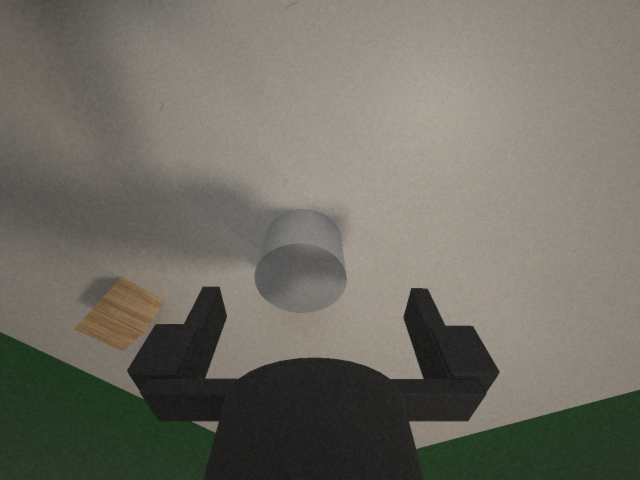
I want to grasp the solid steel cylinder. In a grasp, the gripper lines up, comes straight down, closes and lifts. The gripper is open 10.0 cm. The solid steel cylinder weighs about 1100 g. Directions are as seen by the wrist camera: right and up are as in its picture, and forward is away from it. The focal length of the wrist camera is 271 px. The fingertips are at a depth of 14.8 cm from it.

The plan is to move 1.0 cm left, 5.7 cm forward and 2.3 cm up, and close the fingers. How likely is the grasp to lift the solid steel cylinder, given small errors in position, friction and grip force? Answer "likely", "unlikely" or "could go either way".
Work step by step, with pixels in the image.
Open fingertips: (237, 254) and (369, 255)
Their height above the table: 1.8 cm
Way in: clear.
The fingers overlap it by 2.8 cm from their tips.
Width at the pads: 6.1 cm
Once gripped, the pads press on it head-on.
Weight: about 1100 g
Center of mass: (302, 260), 0.1 cm horizontally from the middle of where it's gripped
The pads can hold that.
Answer: likely
